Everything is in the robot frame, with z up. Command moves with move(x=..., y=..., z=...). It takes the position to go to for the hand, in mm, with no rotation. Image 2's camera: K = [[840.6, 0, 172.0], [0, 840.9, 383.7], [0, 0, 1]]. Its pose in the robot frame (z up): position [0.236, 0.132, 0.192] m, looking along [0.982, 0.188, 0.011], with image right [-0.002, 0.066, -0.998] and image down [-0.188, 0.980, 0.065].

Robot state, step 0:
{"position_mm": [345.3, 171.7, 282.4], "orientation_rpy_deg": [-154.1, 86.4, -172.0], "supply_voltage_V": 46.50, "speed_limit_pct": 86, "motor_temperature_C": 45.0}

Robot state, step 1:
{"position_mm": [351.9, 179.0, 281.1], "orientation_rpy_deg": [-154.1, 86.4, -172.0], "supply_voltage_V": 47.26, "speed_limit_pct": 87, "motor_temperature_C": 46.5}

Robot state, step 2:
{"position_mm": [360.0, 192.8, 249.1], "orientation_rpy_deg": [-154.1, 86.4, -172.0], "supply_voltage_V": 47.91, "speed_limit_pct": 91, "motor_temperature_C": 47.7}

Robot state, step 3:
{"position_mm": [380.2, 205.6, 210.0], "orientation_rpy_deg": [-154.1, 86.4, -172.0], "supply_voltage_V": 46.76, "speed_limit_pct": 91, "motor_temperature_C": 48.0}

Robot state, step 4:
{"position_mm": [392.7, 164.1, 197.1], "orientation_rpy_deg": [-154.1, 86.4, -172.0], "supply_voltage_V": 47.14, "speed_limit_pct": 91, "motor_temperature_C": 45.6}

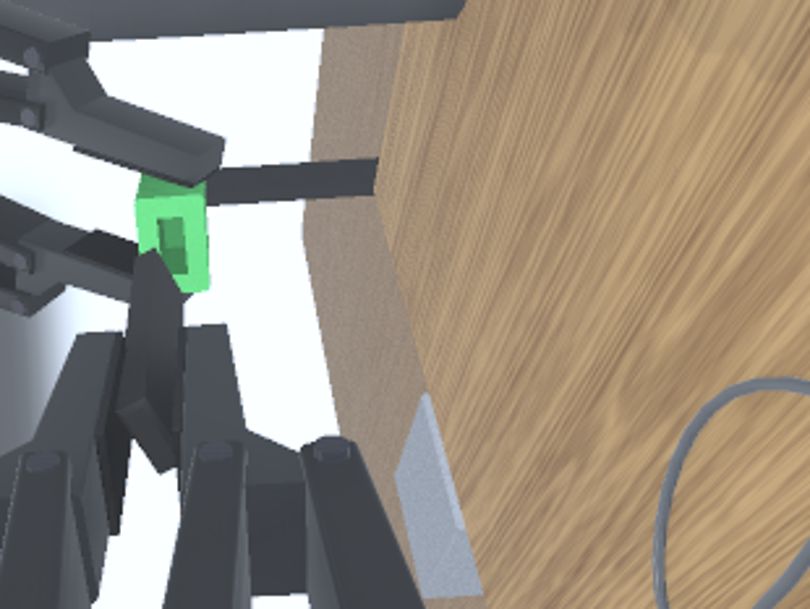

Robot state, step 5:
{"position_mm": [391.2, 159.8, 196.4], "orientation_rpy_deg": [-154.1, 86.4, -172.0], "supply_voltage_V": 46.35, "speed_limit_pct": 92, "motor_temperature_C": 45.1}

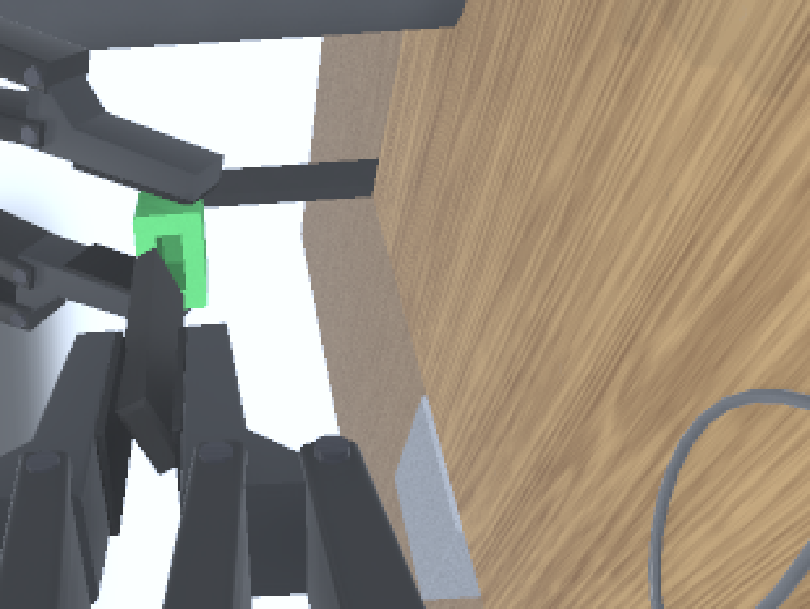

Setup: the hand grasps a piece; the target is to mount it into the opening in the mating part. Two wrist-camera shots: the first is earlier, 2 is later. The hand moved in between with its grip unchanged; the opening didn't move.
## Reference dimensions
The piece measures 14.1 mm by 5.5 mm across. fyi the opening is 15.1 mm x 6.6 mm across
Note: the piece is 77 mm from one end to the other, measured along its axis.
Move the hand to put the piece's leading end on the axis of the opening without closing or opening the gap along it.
move(x=391.5, y=161.2, z=194.1)

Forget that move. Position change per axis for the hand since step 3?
[11.0, -45.8, -13.6]

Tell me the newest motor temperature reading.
45.1 C
